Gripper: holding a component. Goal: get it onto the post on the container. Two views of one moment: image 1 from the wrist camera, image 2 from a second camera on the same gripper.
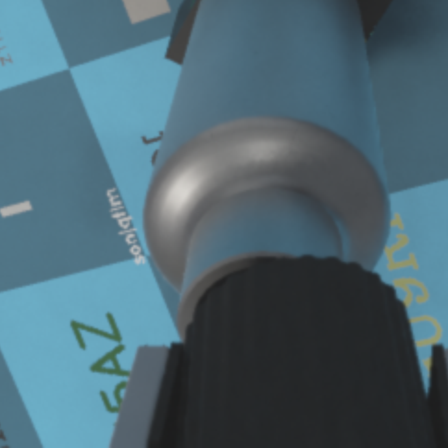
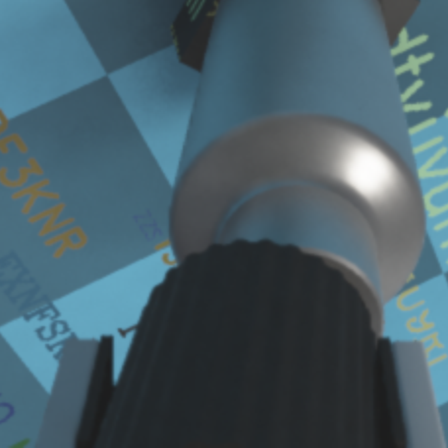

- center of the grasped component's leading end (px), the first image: (298, 343)
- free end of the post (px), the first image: (262, 322)
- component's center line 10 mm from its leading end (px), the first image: (303, 410)
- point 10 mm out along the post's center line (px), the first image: (259, 383)
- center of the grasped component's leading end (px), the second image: (256, 346)
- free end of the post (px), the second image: (296, 325)
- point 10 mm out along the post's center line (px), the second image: (295, 386)
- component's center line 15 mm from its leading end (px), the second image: (242, 440)
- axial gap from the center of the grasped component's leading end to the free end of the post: 3.7 mm
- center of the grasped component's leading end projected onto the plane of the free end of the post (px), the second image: (258, 324)
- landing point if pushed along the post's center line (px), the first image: (298, 322)
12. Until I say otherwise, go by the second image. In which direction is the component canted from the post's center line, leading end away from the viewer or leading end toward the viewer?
away
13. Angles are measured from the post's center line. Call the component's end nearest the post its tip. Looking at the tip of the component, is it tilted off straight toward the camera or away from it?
Away
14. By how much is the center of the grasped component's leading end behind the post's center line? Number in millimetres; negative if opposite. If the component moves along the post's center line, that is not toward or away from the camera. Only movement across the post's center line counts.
0.0
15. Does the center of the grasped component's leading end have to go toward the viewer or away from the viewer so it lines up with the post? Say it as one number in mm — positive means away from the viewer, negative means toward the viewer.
0.0
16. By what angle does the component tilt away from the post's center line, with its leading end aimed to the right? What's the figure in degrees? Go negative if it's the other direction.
3
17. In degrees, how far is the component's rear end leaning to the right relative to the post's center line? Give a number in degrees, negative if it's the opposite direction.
-3
